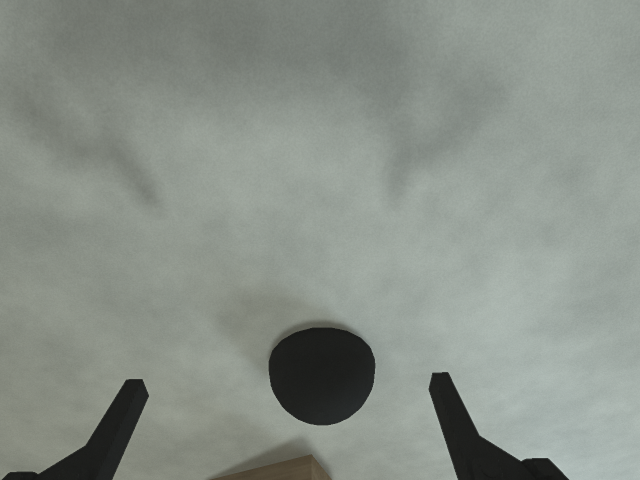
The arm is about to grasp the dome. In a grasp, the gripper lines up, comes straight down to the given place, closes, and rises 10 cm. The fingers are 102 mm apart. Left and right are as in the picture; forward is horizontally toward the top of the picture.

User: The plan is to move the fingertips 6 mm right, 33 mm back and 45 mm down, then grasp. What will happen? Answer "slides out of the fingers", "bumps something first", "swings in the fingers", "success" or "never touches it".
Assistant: never touches it

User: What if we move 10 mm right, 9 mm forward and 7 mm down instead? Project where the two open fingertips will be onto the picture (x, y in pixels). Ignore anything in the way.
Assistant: (174, 353) and (454, 347)

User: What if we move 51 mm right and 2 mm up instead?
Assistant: (289, 390) and (573, 384)

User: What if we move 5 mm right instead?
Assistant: (160, 387) and (444, 381)

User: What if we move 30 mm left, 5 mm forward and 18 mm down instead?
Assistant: (83, 342) and (344, 336)

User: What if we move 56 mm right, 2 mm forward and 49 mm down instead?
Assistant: (305, 292) and (518, 288)

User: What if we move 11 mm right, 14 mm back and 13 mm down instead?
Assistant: (193, 382) and (442, 376)

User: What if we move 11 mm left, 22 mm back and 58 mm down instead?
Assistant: (179, 318) and (372, 314)
